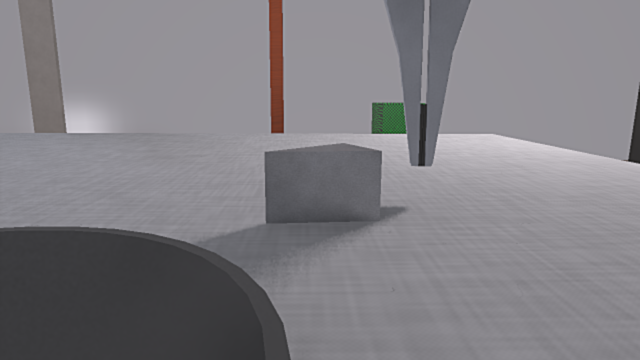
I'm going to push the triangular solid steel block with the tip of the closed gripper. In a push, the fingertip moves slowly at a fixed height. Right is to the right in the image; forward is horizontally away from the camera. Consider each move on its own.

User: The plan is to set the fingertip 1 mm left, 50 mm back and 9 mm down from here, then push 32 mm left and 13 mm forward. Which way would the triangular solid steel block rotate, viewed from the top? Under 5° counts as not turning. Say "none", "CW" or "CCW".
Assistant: none

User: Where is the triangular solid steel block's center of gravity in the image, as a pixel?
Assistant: (330, 182)

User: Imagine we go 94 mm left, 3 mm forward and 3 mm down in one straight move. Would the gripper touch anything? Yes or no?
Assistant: No

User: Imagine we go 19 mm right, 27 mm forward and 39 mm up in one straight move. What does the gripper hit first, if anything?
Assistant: Nothing

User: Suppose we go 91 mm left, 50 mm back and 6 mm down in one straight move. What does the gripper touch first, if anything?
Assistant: The triangular solid steel block

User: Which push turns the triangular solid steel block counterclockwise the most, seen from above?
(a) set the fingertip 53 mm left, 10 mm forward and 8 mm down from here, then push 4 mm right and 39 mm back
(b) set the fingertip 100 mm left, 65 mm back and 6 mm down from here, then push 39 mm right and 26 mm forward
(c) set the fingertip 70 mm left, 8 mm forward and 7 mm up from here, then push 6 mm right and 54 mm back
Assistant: (c)
